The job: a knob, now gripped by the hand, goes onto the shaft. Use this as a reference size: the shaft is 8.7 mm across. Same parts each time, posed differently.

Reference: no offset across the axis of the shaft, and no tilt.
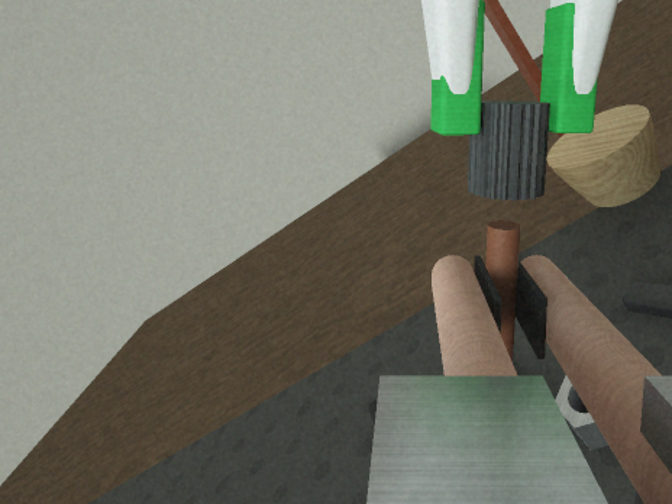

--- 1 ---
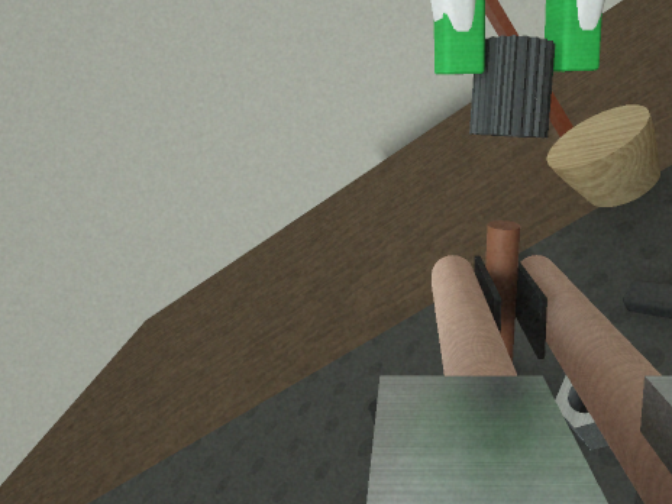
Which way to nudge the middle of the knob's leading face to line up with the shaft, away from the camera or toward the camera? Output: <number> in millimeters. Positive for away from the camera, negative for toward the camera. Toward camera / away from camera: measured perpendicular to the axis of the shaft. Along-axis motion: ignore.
0.0
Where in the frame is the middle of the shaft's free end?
(503, 225)
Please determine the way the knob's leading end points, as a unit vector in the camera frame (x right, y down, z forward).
[-0.06, 1.00, 0.08]

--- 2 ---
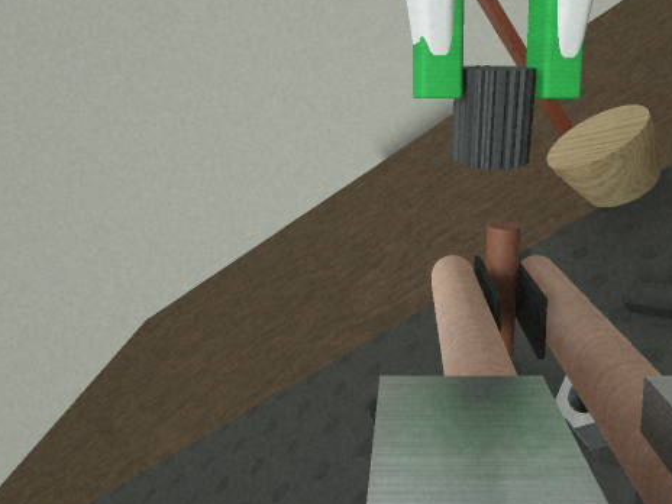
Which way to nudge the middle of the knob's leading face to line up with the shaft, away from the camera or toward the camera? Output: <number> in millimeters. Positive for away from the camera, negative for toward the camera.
1.4
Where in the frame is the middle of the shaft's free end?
(503, 225)
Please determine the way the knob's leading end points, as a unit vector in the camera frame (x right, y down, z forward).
[-0.01, 0.96, 0.29]

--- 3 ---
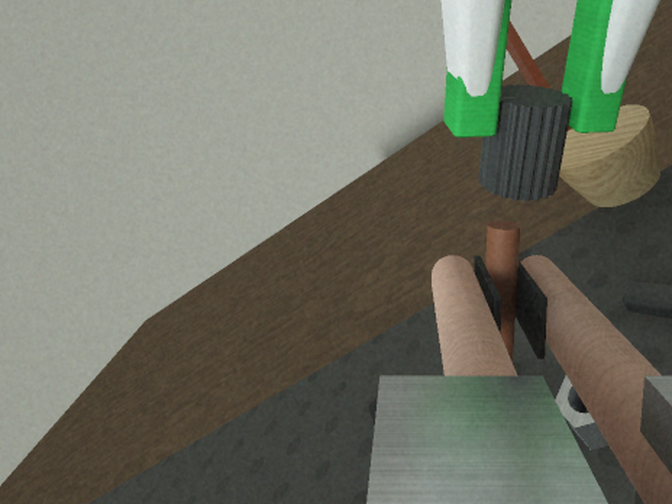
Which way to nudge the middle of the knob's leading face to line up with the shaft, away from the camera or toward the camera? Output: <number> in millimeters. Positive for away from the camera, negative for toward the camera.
1.8
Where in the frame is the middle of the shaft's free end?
(503, 225)
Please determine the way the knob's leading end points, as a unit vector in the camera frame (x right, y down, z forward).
[-0.03, 0.90, 0.44]

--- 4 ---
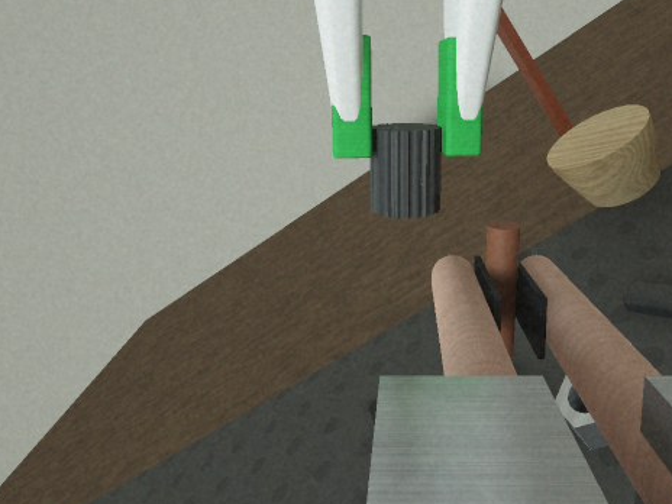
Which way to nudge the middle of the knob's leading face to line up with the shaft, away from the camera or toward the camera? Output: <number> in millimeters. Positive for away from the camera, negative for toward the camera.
-5.9
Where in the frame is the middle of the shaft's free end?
(503, 225)
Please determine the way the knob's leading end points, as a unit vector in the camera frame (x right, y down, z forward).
[0.00, 0.97, 0.23]

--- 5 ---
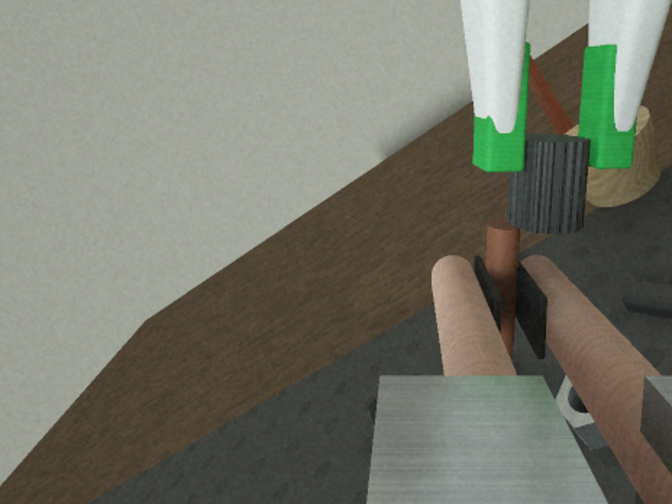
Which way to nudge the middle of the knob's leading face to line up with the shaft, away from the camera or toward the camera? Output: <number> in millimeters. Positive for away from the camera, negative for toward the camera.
-4.2
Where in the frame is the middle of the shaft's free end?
(503, 225)
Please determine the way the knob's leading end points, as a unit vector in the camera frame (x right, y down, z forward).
[-0.01, 0.98, 0.20]
